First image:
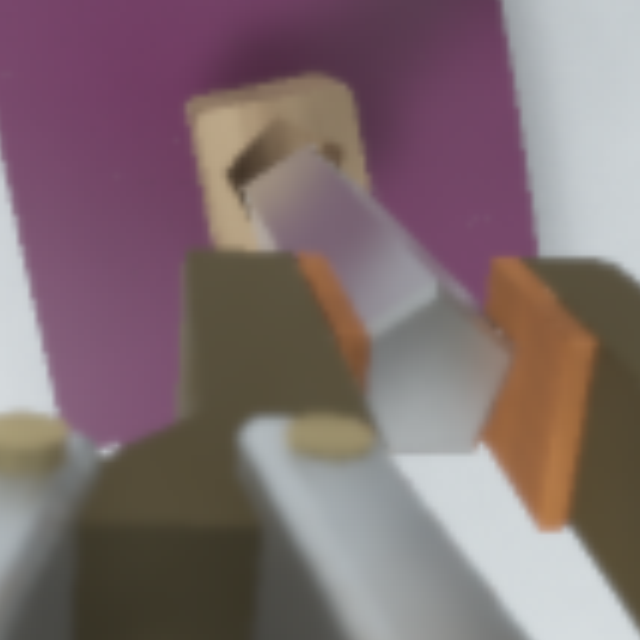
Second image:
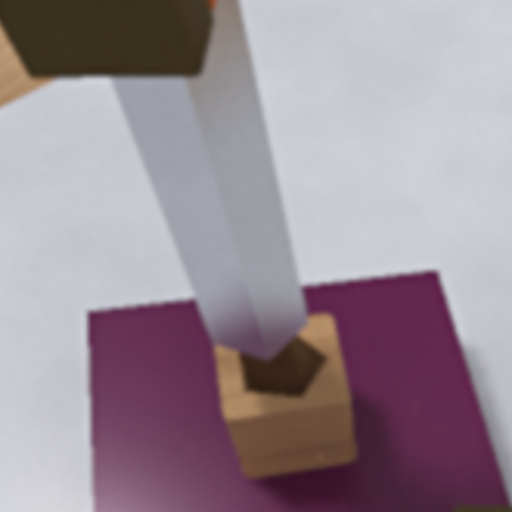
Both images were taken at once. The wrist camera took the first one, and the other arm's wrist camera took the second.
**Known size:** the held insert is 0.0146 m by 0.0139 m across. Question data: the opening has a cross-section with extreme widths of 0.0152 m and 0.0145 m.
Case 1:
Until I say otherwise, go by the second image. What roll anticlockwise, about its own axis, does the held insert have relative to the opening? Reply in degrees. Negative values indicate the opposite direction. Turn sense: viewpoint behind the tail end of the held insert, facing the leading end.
-13
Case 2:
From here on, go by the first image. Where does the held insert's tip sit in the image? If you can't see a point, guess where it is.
[302, 208]
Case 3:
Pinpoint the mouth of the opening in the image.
[287, 179]
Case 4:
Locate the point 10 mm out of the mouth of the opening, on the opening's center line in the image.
[299, 193]
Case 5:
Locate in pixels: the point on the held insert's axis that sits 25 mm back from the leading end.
[341, 261]
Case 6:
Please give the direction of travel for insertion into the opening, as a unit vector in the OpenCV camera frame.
[0.02, -0.22, 0.97]
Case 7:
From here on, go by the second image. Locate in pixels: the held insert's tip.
[259, 326]
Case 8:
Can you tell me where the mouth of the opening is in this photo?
[280, 364]
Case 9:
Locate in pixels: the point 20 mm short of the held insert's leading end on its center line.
[228, 222]
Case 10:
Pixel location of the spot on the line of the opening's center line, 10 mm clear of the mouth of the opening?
[271, 322]
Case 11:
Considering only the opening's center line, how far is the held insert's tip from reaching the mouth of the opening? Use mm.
9.6 mm
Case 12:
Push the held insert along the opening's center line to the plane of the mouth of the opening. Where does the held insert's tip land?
[269, 366]
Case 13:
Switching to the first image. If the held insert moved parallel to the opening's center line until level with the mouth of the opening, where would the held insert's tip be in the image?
[291, 194]
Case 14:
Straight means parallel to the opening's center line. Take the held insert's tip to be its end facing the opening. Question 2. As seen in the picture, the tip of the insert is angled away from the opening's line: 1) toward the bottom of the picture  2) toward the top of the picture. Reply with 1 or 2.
2
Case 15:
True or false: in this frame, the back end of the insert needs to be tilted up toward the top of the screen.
True
